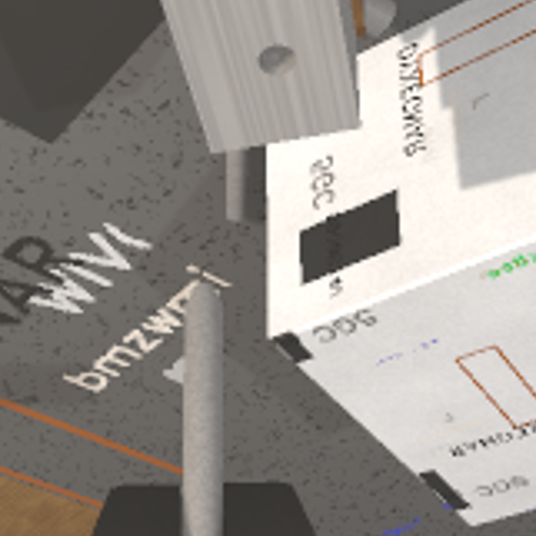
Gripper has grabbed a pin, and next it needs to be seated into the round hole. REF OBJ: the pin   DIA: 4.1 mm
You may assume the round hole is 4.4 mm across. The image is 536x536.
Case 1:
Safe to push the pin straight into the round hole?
No. Move the pin 8.1 mm right and 2.0 mm toward the camera. Then guide it straight in.
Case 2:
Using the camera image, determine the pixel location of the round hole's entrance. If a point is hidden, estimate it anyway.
(277, 60)
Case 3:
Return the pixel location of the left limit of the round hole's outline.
(258, 60)
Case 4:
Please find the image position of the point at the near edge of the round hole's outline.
(277, 45)
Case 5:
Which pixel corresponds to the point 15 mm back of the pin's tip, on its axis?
(203, 409)
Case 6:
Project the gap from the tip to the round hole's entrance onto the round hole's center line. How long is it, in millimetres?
31.2 mm
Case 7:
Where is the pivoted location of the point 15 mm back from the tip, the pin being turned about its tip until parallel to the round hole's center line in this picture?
(202, 406)
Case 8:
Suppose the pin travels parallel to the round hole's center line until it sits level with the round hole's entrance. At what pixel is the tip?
(207, 74)
